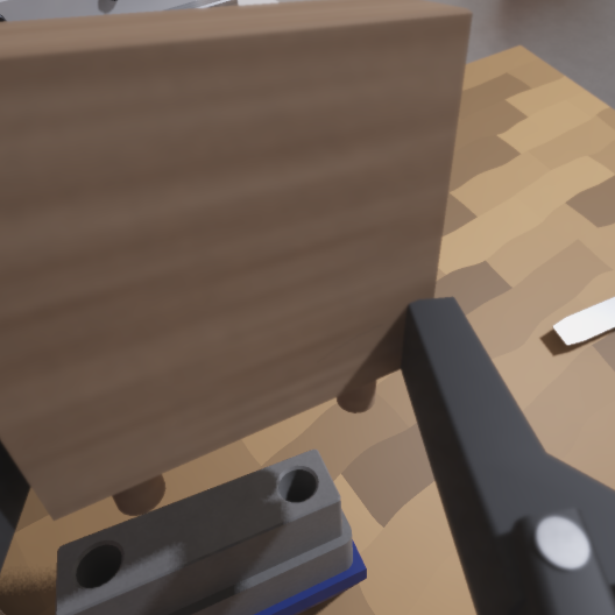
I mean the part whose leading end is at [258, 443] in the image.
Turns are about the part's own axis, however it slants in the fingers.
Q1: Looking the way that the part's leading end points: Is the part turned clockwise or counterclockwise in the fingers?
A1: Counterclockwise
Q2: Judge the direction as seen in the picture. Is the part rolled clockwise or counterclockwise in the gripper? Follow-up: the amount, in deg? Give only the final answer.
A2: Counterclockwise, 21°
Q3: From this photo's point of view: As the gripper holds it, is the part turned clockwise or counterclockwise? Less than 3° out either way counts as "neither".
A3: Counterclockwise
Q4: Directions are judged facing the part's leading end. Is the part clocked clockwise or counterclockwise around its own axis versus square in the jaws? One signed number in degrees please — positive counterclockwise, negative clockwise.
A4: -21
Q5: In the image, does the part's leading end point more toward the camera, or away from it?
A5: Away
